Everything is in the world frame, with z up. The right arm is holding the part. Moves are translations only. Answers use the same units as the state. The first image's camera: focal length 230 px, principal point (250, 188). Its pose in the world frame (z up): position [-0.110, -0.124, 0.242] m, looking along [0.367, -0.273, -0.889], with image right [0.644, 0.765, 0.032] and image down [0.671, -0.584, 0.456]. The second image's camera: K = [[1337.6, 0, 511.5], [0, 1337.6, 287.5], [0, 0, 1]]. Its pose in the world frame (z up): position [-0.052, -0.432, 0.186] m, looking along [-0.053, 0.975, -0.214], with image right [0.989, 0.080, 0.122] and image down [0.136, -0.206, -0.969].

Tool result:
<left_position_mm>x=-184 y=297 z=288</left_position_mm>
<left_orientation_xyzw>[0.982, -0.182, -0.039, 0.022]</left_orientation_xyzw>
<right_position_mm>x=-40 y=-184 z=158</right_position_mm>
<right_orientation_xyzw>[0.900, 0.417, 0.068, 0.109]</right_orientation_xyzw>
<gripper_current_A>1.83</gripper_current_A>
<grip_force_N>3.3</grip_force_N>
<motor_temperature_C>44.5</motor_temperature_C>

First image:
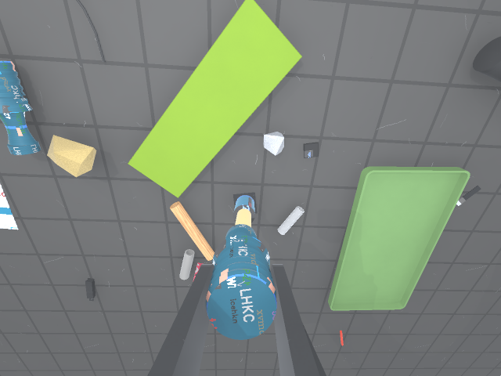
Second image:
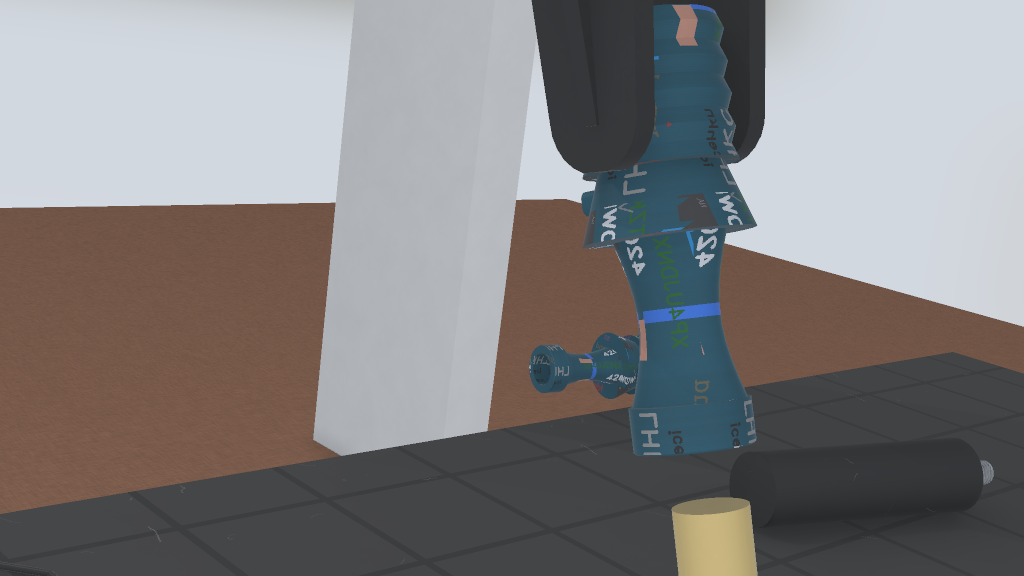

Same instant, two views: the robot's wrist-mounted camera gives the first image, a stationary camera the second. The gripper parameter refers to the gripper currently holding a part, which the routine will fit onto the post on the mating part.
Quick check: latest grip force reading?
3.3 N

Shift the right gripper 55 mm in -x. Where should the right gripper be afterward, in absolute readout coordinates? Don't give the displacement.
x=-95 y=-184 z=158

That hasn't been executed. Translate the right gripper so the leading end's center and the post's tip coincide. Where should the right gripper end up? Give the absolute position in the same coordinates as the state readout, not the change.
x=-36 y=-187 z=148
